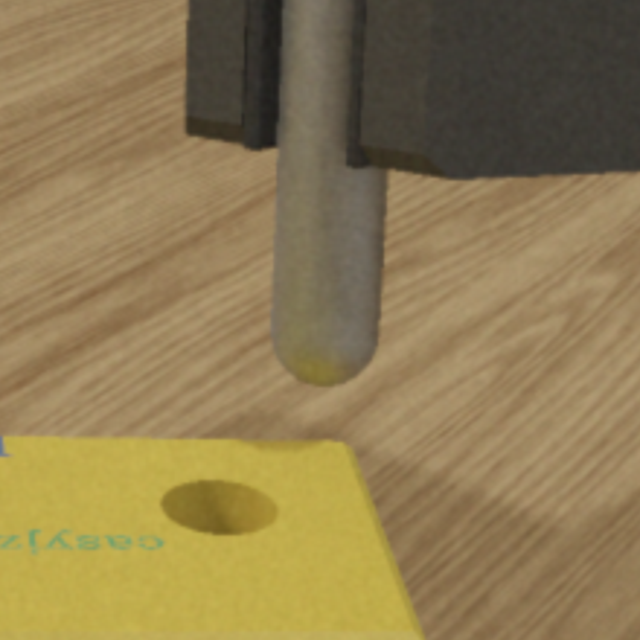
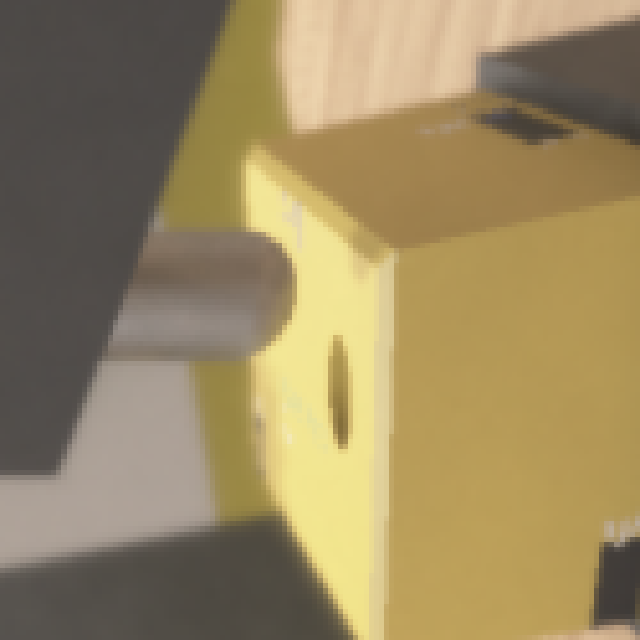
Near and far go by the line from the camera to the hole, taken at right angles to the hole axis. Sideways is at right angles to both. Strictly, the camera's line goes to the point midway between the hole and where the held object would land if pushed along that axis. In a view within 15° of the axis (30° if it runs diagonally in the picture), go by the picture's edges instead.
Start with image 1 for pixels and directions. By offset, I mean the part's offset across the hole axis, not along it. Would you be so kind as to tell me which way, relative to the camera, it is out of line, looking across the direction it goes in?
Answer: Away from the camera
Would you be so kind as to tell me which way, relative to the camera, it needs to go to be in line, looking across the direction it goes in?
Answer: Toward the camera
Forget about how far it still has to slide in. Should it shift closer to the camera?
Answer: Yes
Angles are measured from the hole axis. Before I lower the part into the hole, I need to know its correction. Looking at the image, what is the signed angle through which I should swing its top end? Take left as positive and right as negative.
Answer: -3°
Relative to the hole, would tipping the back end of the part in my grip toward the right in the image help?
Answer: Yes
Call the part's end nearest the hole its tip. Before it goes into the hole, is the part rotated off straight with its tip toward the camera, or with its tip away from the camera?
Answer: It's rotated with its tip toward the camera.
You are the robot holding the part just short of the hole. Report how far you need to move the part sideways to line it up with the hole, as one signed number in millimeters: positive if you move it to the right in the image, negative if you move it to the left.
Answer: -7 mm
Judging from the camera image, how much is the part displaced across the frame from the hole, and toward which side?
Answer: 7 mm toward the right
